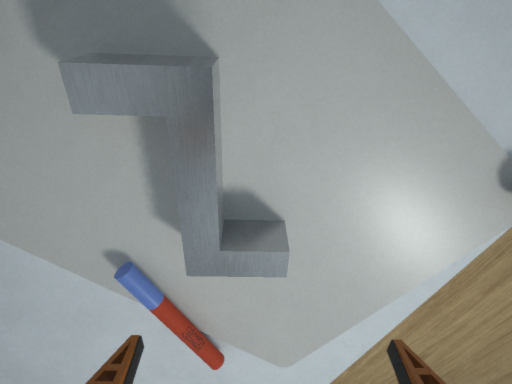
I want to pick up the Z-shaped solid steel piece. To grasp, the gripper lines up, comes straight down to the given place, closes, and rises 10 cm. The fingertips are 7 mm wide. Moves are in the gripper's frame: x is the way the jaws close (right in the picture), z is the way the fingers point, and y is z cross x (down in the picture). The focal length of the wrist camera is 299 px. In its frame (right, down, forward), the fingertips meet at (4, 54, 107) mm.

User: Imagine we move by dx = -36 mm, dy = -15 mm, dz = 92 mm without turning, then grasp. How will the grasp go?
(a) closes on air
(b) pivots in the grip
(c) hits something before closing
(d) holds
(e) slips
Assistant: d

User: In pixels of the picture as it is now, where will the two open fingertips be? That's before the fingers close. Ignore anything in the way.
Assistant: (125, 175) and (275, 180)

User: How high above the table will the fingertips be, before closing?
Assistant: 17 mm
